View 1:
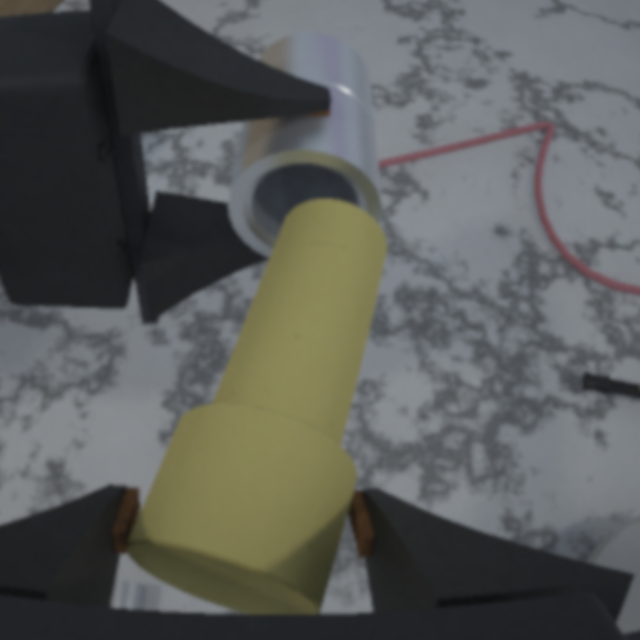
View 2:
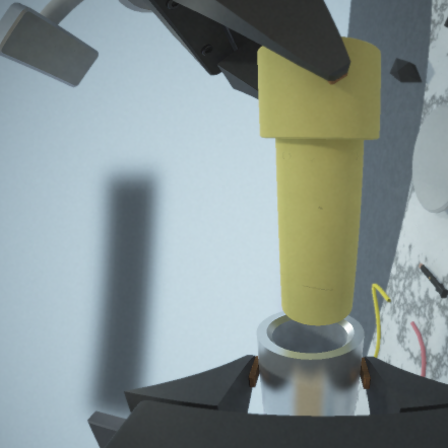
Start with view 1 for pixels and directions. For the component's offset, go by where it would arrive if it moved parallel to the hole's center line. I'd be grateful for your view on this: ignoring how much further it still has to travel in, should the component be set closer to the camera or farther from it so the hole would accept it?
closer

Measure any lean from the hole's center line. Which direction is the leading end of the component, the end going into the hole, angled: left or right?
right

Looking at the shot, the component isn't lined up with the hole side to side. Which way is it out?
Right

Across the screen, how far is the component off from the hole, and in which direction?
7.7 mm to the right
